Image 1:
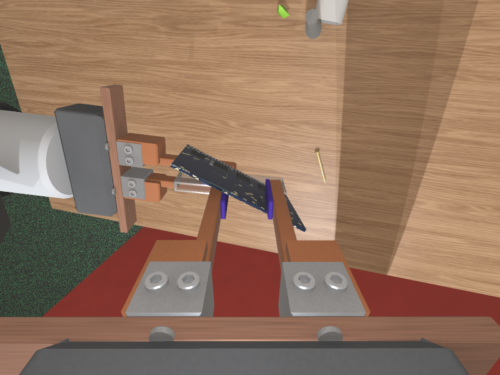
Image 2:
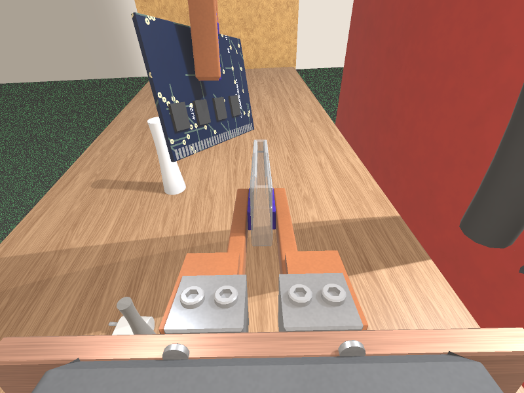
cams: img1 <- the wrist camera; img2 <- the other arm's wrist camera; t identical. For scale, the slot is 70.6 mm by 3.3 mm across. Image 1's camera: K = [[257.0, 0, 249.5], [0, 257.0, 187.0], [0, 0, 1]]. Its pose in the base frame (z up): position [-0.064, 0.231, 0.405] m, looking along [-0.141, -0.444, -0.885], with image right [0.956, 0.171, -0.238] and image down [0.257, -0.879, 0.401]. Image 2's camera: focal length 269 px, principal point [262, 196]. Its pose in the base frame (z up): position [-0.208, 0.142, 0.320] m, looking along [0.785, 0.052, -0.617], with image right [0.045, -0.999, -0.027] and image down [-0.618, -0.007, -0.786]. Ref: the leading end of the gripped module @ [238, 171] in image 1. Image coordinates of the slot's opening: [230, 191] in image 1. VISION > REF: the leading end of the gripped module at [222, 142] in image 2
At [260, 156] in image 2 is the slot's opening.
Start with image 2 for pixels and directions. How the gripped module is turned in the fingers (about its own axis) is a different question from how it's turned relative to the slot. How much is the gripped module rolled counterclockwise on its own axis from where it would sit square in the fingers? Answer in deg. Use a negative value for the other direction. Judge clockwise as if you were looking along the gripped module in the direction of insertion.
-29
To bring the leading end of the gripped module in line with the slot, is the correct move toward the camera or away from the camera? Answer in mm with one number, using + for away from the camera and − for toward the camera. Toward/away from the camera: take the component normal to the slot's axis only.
-5.4
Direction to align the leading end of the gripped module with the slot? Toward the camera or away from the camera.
toward
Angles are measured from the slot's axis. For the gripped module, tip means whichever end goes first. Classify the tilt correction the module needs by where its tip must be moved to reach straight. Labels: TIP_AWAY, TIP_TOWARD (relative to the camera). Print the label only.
TIP_AWAY
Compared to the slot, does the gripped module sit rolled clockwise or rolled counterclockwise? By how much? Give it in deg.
23° clockwise
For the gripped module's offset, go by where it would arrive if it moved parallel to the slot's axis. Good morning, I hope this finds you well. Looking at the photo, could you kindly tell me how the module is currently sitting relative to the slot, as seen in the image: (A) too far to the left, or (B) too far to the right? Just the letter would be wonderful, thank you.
A
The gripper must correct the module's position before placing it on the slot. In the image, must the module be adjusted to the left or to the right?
To the right
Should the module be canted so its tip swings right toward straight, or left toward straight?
Left
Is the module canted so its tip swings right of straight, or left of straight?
Right
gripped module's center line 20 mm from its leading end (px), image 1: [240, 182]
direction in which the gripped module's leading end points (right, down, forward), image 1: [-0.08, -0.34, 0.94]
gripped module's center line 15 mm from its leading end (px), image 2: [215, 108]
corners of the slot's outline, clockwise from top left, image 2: [257, 140], [263, 140], [266, 184], [256, 184]
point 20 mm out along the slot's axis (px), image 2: [259, 111]
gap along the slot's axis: 6.1 mm
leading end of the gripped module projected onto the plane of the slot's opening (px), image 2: [223, 155]
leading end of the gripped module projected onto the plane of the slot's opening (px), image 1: [239, 168]
